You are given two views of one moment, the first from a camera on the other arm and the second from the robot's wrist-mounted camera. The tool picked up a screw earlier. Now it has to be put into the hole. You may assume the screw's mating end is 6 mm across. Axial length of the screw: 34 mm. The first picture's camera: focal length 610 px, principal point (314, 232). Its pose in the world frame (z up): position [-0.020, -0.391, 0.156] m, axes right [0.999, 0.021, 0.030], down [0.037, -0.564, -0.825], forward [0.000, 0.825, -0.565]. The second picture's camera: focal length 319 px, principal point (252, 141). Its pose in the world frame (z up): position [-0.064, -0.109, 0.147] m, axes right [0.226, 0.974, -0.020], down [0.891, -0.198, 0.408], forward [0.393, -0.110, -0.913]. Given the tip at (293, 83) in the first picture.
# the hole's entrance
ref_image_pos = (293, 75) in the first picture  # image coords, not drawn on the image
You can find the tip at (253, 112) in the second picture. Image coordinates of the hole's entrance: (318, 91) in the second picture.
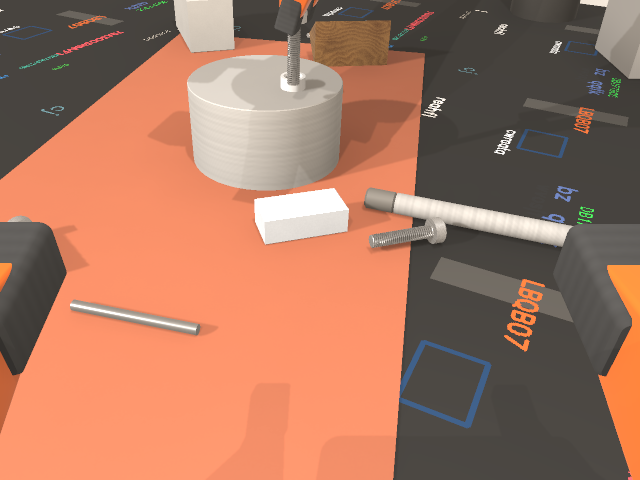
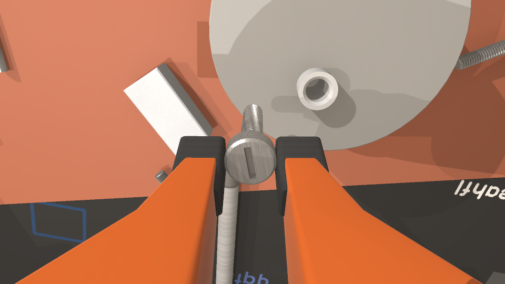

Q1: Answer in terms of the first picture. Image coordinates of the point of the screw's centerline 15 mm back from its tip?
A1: (293, 51)

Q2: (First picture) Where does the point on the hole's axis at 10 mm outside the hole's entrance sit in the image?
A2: (293, 55)

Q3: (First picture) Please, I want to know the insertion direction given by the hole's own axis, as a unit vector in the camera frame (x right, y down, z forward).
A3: [-0.03, 0.82, 0.56]

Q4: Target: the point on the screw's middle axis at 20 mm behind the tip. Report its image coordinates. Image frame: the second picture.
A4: (251, 138)

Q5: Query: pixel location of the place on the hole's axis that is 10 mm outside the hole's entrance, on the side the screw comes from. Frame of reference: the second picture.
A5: (324, 100)

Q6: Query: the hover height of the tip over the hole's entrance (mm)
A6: 3.9 mm

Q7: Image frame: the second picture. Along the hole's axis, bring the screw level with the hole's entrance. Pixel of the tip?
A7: (253, 108)

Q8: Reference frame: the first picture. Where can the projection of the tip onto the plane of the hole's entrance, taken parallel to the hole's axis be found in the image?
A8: (293, 91)

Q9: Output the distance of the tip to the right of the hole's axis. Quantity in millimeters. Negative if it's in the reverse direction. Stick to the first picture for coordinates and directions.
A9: 0.2

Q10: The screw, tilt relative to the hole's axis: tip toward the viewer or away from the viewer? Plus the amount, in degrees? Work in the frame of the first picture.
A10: 0 deg

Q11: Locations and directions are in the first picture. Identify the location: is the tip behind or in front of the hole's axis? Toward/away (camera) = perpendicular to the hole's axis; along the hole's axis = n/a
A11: In front
